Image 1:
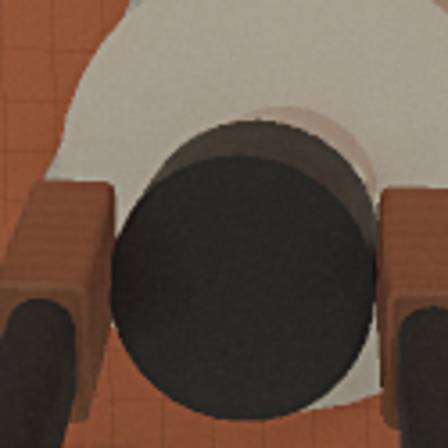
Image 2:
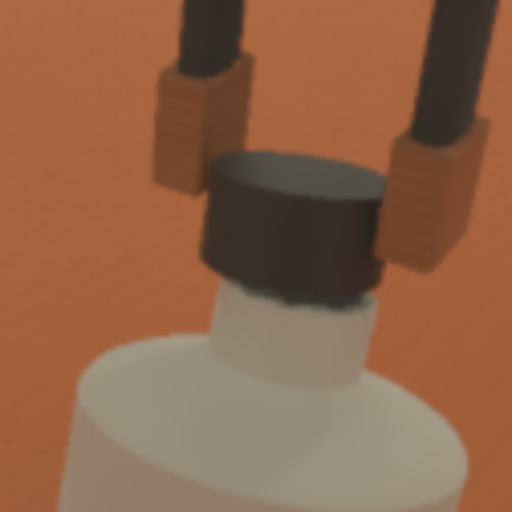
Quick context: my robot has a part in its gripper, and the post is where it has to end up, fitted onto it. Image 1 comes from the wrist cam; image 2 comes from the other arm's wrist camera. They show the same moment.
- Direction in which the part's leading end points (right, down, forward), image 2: [-0.10, 0.94, 0.34]
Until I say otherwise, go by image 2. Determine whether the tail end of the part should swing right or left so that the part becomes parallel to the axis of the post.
Right
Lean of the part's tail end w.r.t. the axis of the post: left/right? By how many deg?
Left, 3°
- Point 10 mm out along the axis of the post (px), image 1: [272, 258]
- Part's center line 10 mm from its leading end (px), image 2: [299, 205]
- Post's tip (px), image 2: [300, 284]
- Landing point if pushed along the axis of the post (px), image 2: [286, 281]
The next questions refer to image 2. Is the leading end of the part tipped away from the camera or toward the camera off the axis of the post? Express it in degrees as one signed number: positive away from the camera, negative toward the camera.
1
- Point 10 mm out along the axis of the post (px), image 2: [314, 223]
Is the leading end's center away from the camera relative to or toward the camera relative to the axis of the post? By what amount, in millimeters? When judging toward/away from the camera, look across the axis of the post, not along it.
Away, 0.4 mm
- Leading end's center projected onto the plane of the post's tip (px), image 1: [259, 233]
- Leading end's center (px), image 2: [289, 267]
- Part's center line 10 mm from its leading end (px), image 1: [246, 271]
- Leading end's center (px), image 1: [257, 239]
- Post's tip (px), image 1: [278, 230]
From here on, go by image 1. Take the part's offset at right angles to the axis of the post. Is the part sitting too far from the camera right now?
Yes
